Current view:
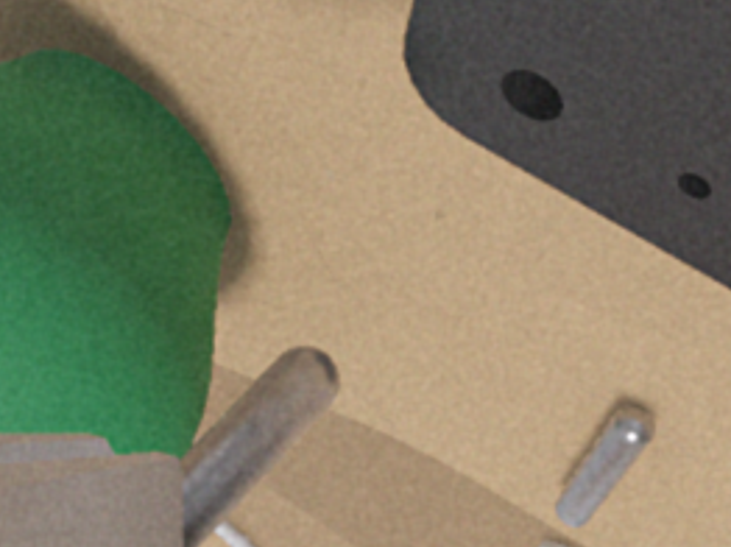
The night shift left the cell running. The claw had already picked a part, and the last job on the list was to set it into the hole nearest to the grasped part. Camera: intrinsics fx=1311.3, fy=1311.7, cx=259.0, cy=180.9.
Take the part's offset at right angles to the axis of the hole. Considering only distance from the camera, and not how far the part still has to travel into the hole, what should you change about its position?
Move it farther from the camera

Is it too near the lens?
Yes

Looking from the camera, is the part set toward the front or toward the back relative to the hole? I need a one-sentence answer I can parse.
It is set toward the front.

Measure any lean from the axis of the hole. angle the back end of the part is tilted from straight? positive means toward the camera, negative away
-8°

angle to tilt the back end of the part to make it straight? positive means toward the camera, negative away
+8°

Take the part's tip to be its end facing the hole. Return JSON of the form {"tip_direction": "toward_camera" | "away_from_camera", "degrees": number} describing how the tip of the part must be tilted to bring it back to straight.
{"tip_direction": "away_from_camera", "degrees": 8}

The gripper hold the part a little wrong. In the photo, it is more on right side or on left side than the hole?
Left side

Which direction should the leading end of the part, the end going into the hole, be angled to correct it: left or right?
left

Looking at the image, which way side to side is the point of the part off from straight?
Right

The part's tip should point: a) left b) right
a
